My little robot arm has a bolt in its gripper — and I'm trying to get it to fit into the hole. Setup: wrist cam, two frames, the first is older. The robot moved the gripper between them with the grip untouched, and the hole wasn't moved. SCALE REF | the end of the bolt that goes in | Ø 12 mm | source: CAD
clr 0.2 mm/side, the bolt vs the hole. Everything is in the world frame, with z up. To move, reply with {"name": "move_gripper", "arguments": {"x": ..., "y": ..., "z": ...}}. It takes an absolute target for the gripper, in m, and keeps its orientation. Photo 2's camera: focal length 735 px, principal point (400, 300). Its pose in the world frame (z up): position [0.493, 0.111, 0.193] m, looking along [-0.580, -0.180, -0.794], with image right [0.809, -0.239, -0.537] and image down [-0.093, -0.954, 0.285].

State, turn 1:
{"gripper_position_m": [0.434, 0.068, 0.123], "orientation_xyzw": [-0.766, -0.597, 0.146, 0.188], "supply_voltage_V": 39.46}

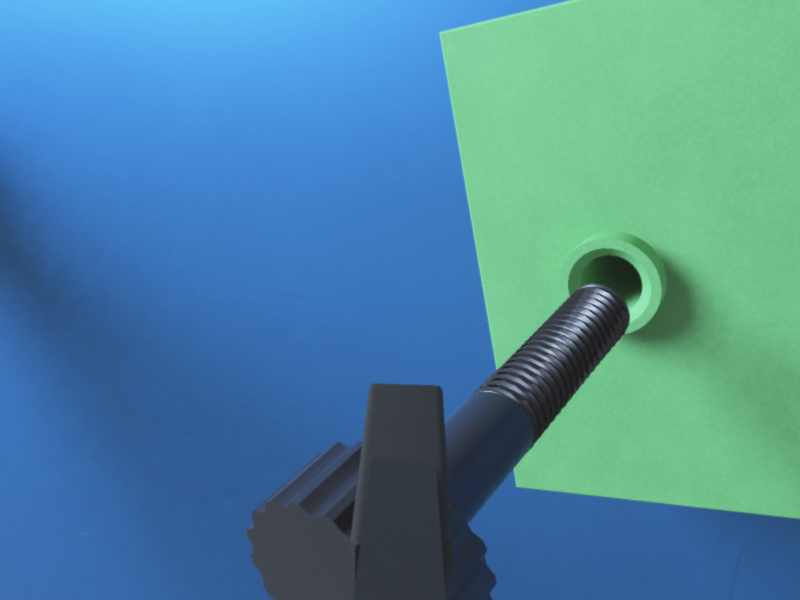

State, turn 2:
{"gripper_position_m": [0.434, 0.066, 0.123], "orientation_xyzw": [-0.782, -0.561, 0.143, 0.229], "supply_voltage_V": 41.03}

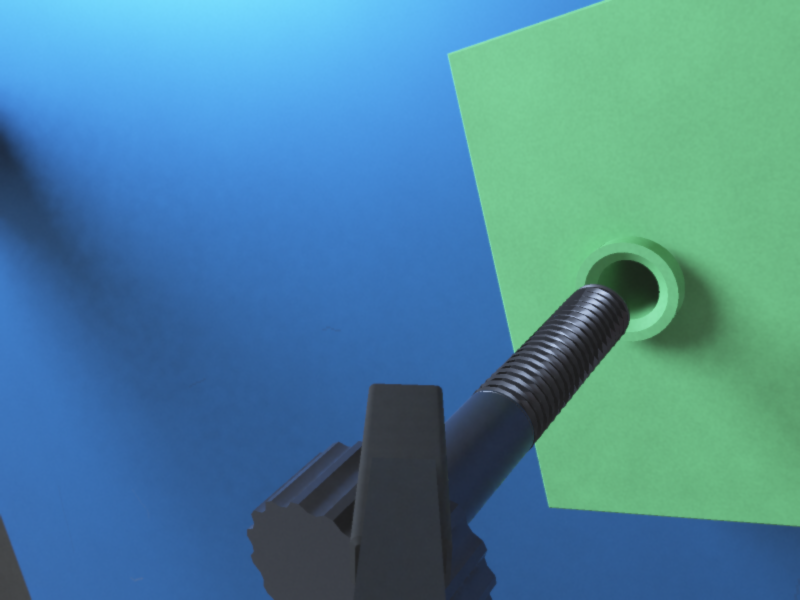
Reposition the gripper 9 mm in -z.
{"name": "move_gripper", "arguments": {"x": 0.434, "y": 0.066, "z": 0.114}}
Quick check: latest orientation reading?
[-0.782, -0.561, 0.143, 0.229]
